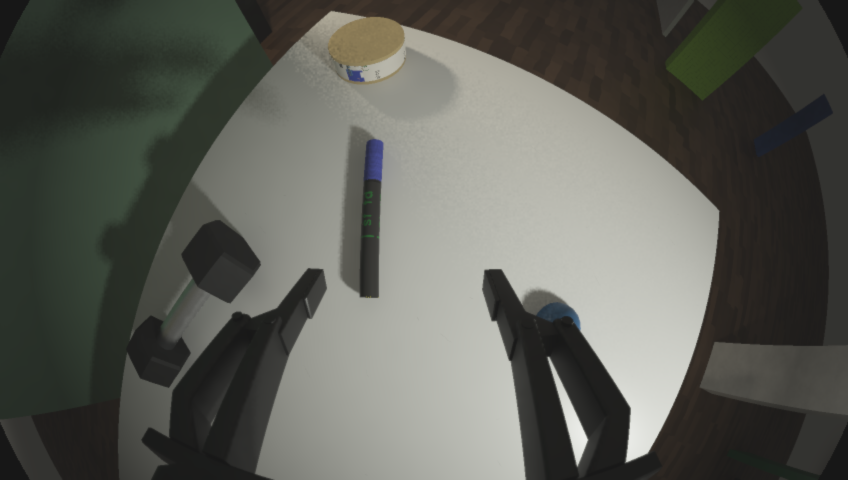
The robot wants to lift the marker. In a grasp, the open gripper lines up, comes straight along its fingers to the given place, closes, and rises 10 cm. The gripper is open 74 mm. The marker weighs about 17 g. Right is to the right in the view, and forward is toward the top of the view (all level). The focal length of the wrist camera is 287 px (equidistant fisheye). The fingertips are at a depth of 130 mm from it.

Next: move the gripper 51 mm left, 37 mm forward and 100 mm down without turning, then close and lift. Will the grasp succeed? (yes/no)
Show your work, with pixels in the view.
Open fingertips: (311, 241) and (395, 241)
Their height above the table: 10 mm
Way in: clear.
The fingers overlap it by 11 mm from their tips.
Width at the pads: 16 mm
Once gripped, the pads press on it about 15° from head-on.
Weight: about 17 g
Center of mass: (370, 214)
The pads can hold that.
Answer: yes

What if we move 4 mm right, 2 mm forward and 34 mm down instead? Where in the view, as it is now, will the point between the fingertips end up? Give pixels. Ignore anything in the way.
(413, 279)

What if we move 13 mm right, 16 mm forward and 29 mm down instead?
(429, 254)

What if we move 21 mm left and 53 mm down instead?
(376, 284)

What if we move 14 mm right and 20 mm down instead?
(432, 282)

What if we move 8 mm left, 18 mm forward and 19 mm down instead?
(390, 248)

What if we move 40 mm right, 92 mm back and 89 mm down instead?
(463, 400)

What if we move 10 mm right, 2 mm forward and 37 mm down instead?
(425, 281)

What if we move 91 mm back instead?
(404, 458)
